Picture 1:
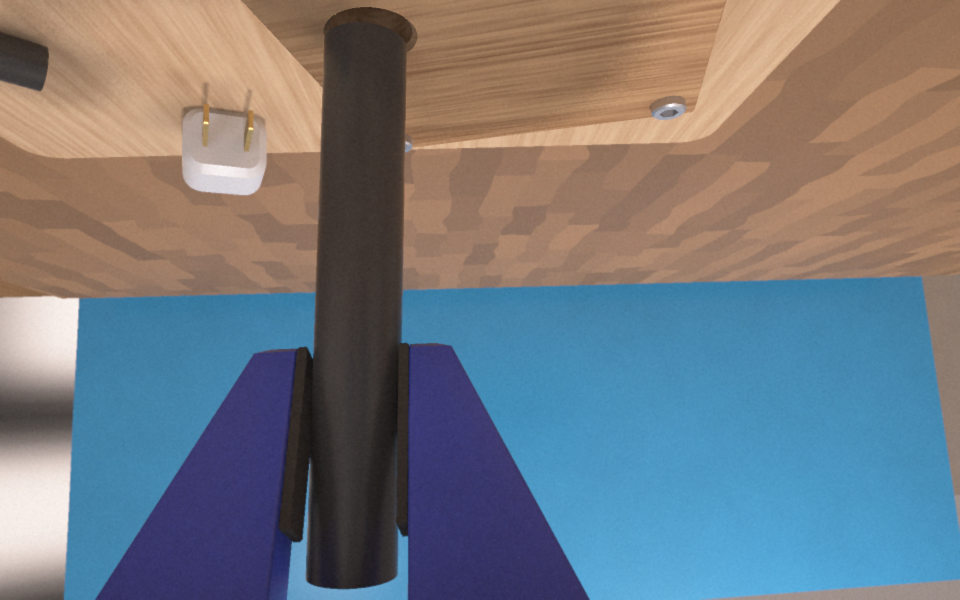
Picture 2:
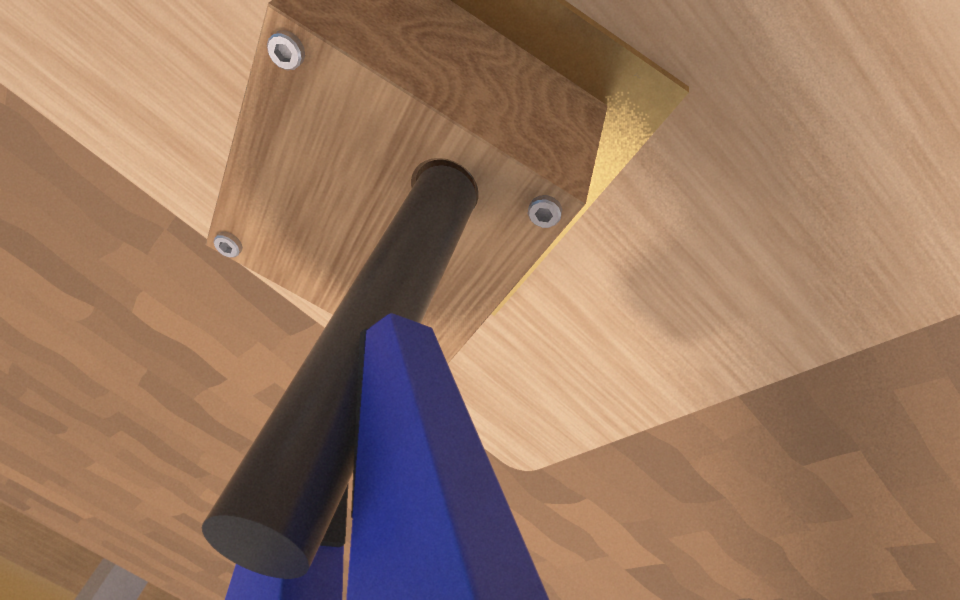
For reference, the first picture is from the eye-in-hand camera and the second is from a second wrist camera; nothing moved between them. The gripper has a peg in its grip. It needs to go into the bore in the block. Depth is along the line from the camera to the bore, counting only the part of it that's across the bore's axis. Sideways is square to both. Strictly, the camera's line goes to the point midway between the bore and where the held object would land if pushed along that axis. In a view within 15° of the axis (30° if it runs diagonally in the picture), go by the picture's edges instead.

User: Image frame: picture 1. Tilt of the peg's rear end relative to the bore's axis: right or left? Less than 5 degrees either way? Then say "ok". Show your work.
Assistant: Tip at (365, 45)
50 mm back along its center line: (357, 382)
If it were straight, that would be at (372, 382)
The difference has a component of 15.3 px left
At about 7.34 px/mm, that's 15.3 / 7.34 = 2.1 mm
Its rear end leans asin(2.1 / 50) = 2° that way, so its tip points right
Answer: ok
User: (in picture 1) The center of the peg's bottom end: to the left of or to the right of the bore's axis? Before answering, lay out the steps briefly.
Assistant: Tip at (365, 45), bore at (371, 35)
Gap along the axis ≈ 1.8 mm
Pushed straight in, it lands at (365, 34)
Its miss has a component of 5.3 px left
Scale that way ≈ 6.77 px/mm
Offset = 5.3 / 6.77 = 0.8 mm
Answer: left
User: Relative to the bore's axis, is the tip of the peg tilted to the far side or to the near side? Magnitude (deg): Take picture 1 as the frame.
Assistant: 2 degrees to the near side
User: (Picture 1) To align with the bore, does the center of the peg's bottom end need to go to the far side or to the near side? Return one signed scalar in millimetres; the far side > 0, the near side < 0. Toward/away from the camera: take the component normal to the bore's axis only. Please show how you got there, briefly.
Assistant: Picture 1: tip at (365, 45), bore at (371, 35)
Picture 2: tip at (445, 194), bore at (444, 189)
Let g be the gap along the axis, d the offset away from picture 1's camera, and s the offset to the right in picture 1
s ≈ -0.8 mm
In picture 1 it looks 1.4 mm out along the axis: 0.85 g + 0.53 d = 1.4
In picture 2 it looks 0.6 mm across the axis (right is positive): -0.91 d - 0.41 s = 0.6
Solving: g = 1.8 mm, d = -0.3 mm
Answer: 0.3
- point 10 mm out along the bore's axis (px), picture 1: (372, 98)
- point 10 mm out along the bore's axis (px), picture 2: (429, 218)
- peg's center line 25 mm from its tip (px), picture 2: (405, 269)
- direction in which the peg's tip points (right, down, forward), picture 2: [0.23, -0.64, 0.74]
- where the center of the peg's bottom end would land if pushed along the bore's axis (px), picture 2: (448, 189)
